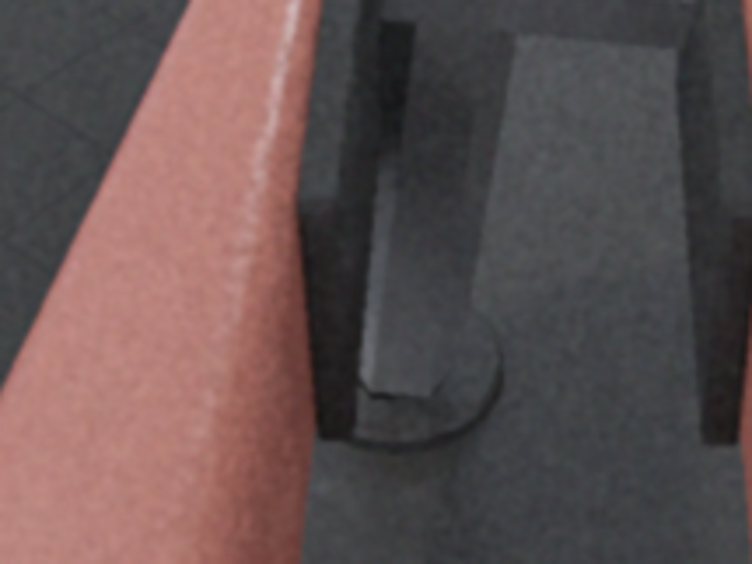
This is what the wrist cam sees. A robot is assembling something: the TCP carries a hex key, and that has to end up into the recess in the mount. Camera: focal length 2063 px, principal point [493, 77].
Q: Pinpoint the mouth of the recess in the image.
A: [400, 357]

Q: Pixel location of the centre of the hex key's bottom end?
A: [401, 356]

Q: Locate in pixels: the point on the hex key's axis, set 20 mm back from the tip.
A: [429, 164]

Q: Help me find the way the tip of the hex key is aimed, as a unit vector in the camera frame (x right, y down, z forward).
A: [-0.12, 0.70, 0.71]

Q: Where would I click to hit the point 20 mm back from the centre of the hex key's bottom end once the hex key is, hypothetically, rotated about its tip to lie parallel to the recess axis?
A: [391, 142]

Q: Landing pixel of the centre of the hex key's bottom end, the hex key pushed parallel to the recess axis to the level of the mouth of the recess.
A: [403, 385]

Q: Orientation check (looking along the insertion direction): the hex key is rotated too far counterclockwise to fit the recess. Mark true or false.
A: False

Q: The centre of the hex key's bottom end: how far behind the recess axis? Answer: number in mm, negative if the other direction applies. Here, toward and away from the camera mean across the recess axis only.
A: -3

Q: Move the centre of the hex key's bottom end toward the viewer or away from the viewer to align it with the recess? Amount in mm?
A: 3 mm away

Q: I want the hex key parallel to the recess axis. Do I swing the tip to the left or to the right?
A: Right

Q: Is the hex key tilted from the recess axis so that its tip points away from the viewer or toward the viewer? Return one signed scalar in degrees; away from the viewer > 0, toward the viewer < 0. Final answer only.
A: 5.7

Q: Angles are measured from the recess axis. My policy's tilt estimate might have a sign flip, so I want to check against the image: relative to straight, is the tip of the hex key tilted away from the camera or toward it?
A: The tip is tilted away from the camera.

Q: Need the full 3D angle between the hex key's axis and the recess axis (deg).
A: 8.8
